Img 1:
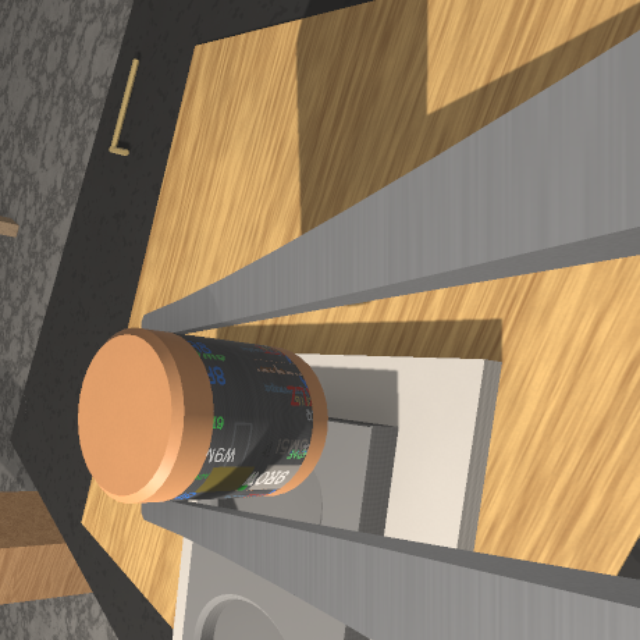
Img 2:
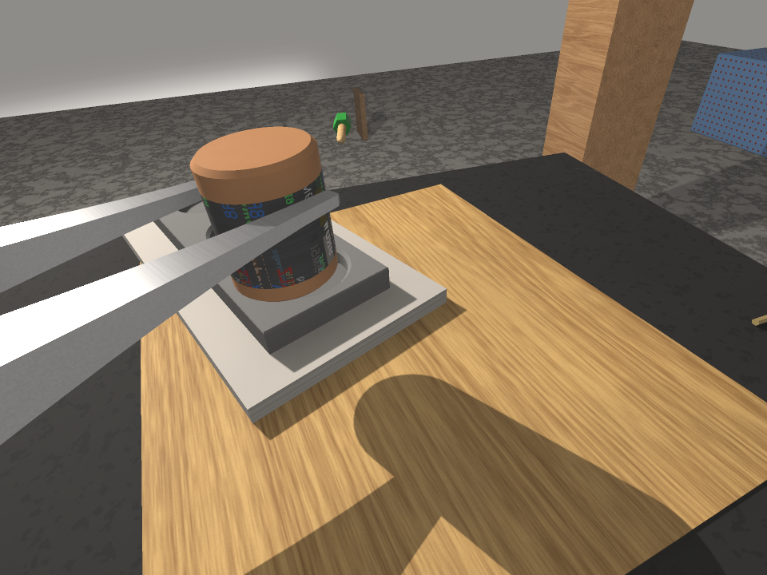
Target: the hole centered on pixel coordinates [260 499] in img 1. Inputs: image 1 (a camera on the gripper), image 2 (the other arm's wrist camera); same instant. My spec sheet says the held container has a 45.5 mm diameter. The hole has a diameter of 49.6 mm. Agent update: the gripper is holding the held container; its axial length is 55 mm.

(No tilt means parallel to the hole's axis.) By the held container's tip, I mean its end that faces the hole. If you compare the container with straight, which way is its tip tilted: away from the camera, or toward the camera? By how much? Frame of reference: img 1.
Away from the camera, 1.9 degrees
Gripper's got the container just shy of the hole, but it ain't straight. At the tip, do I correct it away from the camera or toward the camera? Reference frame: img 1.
Toward
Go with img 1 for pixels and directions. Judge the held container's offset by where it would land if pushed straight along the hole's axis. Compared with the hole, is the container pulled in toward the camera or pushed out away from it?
Pulled in
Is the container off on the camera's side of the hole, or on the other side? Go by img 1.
the camera's side
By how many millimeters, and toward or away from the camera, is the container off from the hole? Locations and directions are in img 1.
26.7 mm toward the camera.
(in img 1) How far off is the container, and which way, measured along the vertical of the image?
25.9 mm toward the top
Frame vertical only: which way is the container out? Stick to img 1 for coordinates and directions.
Toward the top
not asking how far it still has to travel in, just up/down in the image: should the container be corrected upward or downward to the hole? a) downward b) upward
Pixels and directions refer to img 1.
a
